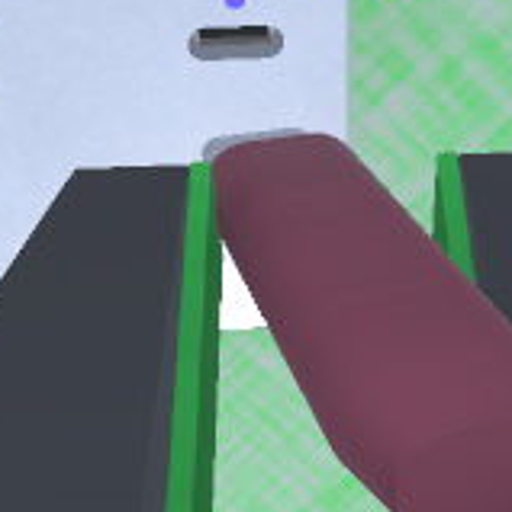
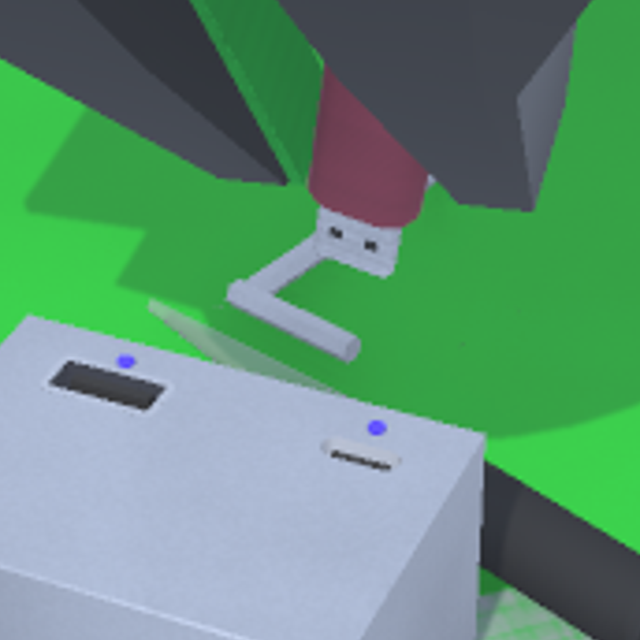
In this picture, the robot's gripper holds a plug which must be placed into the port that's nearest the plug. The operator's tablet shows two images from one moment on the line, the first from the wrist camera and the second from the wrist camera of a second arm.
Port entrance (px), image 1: [235, 43]
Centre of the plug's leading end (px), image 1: [255, 146]
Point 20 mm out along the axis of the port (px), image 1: [250, 107]
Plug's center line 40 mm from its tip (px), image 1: [457, 431]
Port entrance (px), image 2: [360, 453]
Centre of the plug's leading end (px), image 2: [353, 259]
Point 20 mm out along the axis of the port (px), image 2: [359, 295]
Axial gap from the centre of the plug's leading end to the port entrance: 25.1 mm
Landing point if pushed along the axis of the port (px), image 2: [354, 462]
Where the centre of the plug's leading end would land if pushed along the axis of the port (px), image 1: [235, 58]
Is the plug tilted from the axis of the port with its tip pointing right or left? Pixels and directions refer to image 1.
Left
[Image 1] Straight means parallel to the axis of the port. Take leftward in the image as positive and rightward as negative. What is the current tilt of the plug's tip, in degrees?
9°
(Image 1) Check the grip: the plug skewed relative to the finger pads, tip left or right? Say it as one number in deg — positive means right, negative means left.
-16
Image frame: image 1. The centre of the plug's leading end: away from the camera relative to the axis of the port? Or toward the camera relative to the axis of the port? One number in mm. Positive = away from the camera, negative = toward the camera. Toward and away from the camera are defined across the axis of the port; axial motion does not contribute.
1.5
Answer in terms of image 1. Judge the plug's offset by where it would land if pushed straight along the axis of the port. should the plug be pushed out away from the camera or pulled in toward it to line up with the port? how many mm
pulled in toward the camera, 1.5 mm
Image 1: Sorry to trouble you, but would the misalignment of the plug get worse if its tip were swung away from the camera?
No
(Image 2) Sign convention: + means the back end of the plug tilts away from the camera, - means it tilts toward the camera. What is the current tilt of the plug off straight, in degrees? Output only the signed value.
-4
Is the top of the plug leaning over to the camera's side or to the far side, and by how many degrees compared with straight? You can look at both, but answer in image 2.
To the camera's side, 4 degrees.
